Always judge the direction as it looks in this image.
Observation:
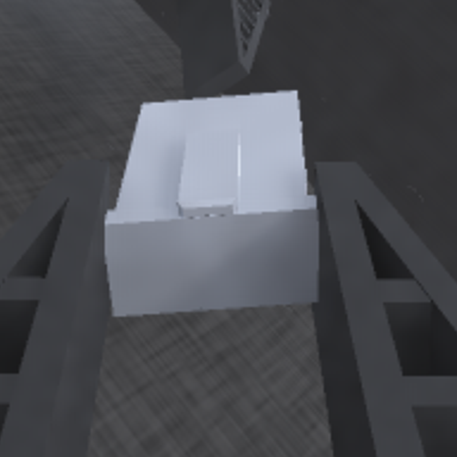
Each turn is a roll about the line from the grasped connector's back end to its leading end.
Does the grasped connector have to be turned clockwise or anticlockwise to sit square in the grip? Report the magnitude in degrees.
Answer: 6.5° clockwise
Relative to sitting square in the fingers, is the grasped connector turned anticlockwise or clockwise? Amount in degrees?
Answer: 6.5° anticlockwise
